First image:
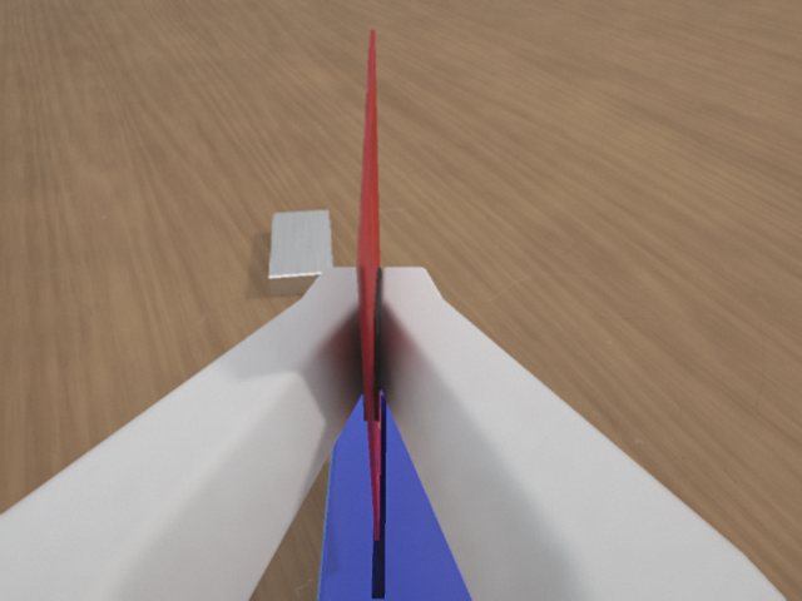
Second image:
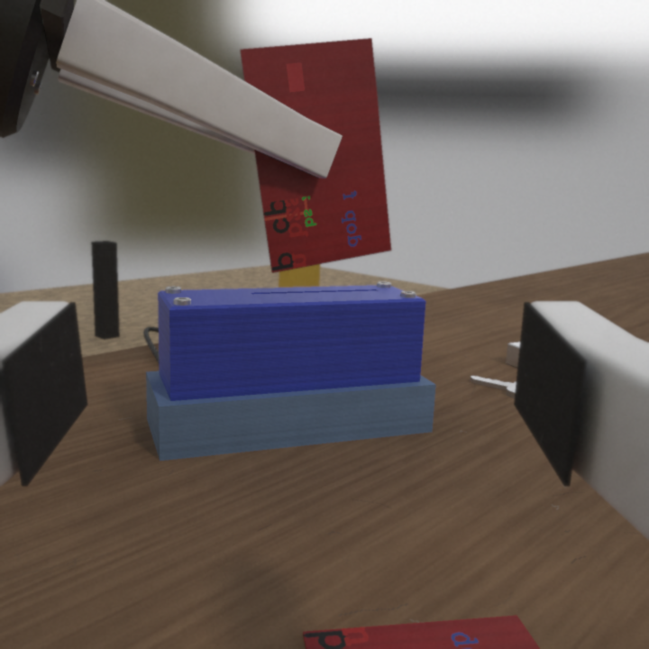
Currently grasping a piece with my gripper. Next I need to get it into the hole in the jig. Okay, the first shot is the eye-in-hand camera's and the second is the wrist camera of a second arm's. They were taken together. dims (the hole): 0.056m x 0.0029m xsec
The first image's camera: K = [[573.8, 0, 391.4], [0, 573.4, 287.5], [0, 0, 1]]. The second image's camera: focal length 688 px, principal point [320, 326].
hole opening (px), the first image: [380, 481]
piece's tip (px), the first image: [378, 426]
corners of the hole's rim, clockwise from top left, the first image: [376, 394], [386, 394], [384, 599], [371, 599]
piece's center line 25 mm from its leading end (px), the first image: [376, 370]
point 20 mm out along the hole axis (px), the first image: [379, 432]
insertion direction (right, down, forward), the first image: [0.00, 0.77, 0.63]
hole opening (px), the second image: [316, 291]
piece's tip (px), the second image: [333, 261]
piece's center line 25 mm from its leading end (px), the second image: [326, 201]
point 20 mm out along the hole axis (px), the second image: [317, 244]
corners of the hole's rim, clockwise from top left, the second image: [250, 292], [375, 289], [378, 290], [252, 294]
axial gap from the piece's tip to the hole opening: 12.6 mm
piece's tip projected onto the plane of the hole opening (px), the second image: [332, 291]
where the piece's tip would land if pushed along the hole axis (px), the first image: [379, 456]

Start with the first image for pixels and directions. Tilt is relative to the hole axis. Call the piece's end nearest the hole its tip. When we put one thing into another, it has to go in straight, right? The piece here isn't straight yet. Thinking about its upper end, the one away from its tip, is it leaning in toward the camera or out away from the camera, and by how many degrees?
In toward the camera, 9 degrees.

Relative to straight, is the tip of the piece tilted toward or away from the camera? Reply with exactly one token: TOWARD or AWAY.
AWAY

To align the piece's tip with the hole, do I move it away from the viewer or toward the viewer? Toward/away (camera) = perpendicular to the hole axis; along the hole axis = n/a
toward

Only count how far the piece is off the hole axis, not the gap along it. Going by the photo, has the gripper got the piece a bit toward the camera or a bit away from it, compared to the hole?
A bit away from the camera, 7.2 mm.

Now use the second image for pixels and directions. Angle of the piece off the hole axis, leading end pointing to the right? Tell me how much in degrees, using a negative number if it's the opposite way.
9

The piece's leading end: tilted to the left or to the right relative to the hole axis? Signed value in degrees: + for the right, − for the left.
9
